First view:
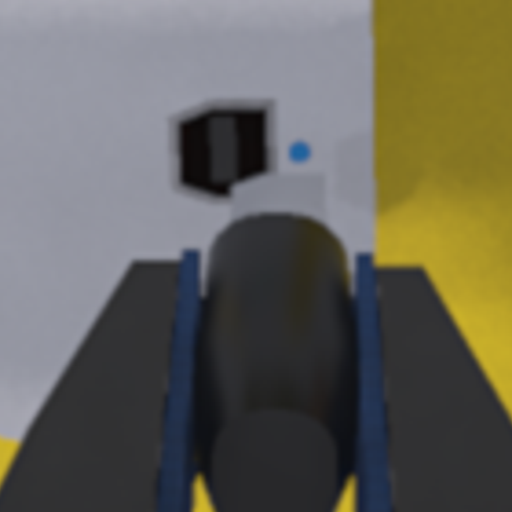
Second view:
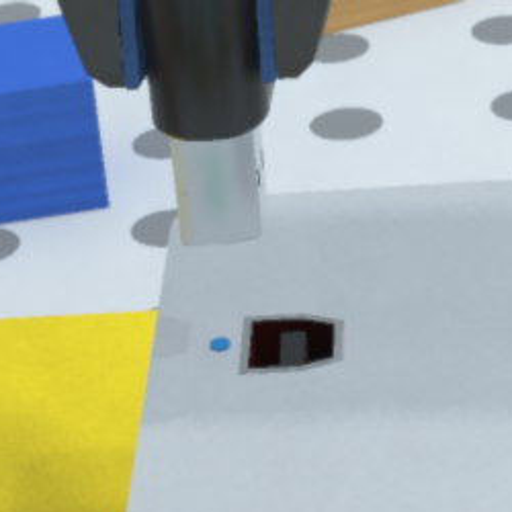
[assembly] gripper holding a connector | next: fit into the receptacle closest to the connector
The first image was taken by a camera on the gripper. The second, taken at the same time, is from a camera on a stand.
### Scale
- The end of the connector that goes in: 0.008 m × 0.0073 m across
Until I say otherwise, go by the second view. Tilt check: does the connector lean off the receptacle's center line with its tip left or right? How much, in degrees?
0°
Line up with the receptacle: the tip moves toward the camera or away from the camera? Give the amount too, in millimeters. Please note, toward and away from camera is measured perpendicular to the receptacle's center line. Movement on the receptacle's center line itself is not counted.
0 mm
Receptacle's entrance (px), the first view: (223, 152)
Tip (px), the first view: (278, 216)
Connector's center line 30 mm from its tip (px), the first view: (274, 451)
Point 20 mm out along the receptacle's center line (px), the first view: (212, 267)
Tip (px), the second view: (225, 224)
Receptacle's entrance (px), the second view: (291, 342)
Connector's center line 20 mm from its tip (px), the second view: (205, 24)
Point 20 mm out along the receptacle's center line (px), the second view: (276, 155)
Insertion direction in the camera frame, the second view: [0.14, 0.81, 0.56]
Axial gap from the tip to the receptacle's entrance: 14 mm
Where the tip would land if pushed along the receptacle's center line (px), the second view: (238, 350)
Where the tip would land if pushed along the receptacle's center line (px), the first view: (279, 143)
